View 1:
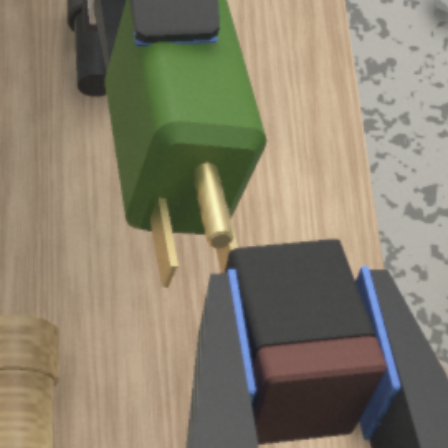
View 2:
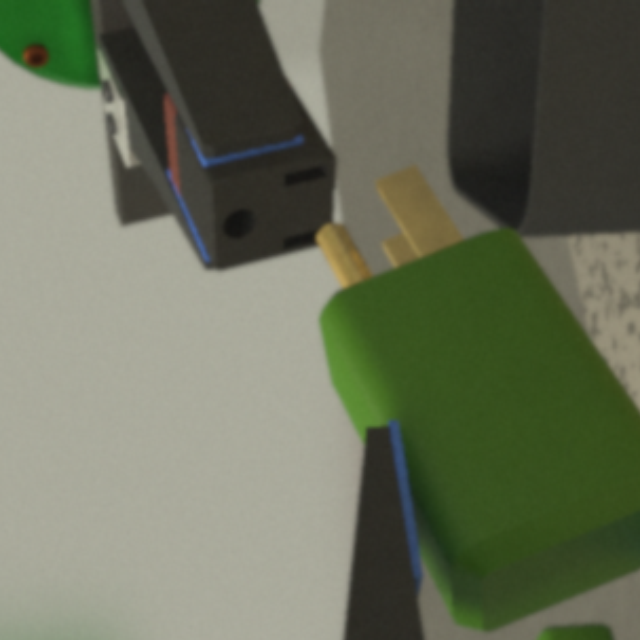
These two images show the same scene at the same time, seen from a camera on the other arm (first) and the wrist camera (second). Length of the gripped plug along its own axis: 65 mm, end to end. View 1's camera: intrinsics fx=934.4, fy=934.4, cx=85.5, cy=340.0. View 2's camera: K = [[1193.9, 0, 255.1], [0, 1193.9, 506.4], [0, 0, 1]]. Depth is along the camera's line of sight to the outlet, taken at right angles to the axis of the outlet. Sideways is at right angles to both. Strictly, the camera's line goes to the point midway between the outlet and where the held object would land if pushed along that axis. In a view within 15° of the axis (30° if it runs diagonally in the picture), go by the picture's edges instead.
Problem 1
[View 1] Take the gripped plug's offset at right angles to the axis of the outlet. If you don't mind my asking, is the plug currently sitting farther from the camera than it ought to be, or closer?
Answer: farther

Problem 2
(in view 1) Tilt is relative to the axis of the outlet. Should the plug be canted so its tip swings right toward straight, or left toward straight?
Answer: Right

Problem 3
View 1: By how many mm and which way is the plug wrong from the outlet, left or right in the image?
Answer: 10 mm left

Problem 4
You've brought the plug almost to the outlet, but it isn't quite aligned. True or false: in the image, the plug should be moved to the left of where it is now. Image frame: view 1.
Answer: False
